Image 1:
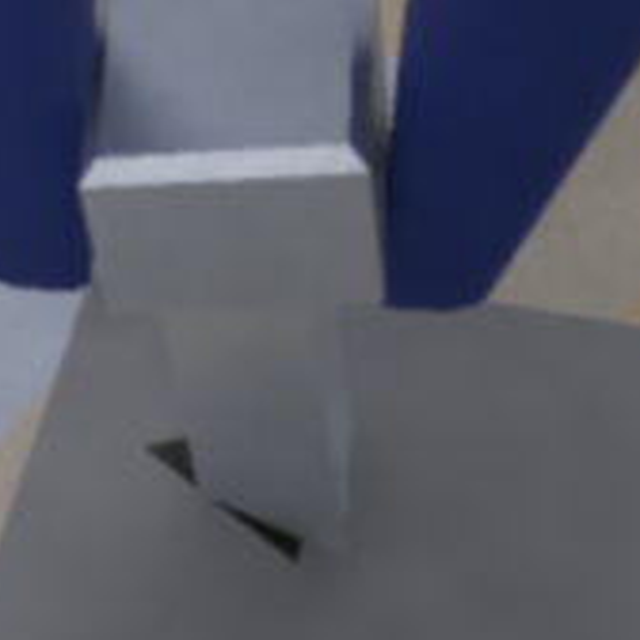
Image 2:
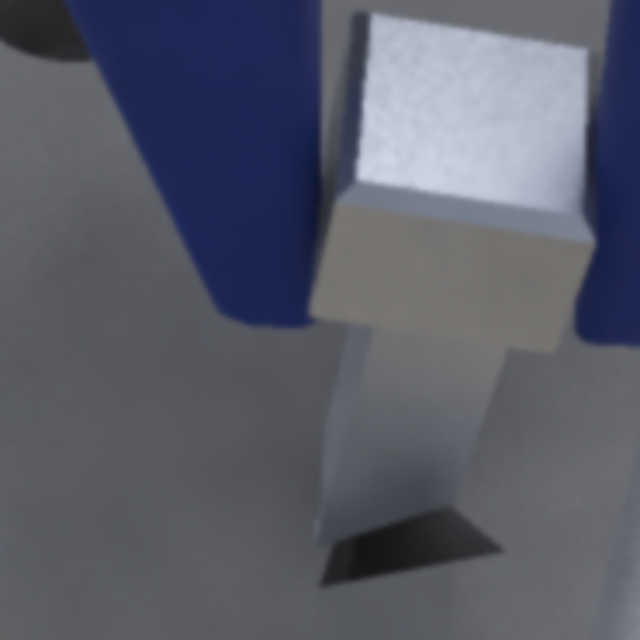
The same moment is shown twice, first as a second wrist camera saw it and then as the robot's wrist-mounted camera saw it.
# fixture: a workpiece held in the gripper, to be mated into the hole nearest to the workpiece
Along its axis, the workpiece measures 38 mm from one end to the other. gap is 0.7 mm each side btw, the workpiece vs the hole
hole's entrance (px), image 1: (260, 467)
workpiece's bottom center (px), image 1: (298, 488)
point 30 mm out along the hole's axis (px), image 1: (254, 148)
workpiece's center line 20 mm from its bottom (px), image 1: (264, 286)
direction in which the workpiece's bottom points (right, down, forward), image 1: [0.16, 0.53, 0.83]
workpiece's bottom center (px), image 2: (365, 490)
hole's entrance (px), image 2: (397, 524)
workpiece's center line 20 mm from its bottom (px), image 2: (416, 312)
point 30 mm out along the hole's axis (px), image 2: (438, 240)
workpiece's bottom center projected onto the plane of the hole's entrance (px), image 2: (364, 496)
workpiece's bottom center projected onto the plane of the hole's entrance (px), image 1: (298, 495)

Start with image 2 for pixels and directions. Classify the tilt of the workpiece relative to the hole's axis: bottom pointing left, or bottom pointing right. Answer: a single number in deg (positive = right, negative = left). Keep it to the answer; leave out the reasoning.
-6

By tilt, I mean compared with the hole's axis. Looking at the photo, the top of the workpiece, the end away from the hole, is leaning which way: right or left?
right

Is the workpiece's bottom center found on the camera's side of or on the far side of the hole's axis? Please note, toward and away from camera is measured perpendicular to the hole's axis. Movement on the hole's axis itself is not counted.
far side

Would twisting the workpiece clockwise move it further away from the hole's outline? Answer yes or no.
No

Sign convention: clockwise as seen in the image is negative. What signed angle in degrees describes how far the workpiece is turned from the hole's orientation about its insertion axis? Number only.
11
